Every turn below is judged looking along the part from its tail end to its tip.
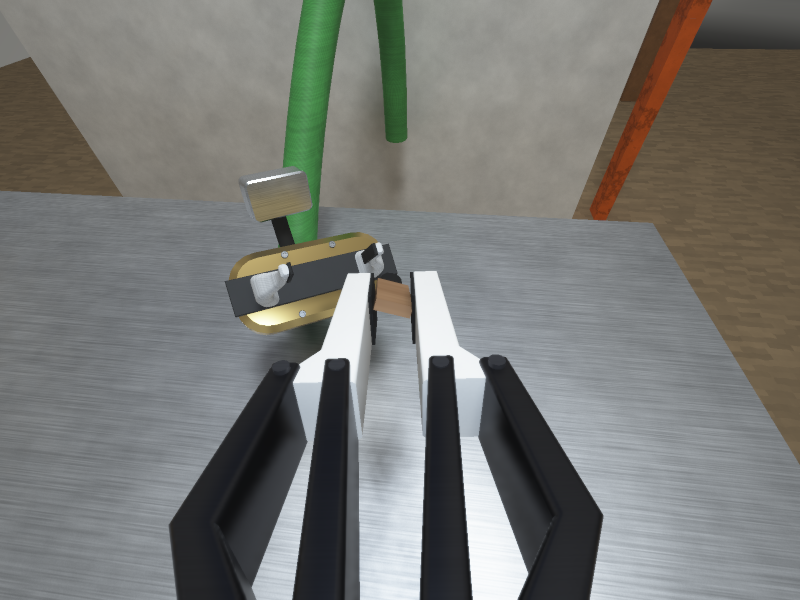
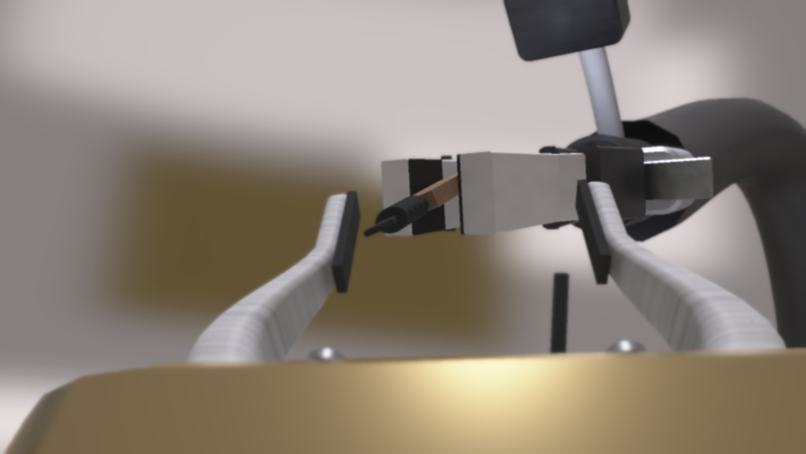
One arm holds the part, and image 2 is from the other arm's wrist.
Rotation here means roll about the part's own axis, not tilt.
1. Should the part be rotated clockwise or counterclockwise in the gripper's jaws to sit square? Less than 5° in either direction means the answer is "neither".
counterclockwise

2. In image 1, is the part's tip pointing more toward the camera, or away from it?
away
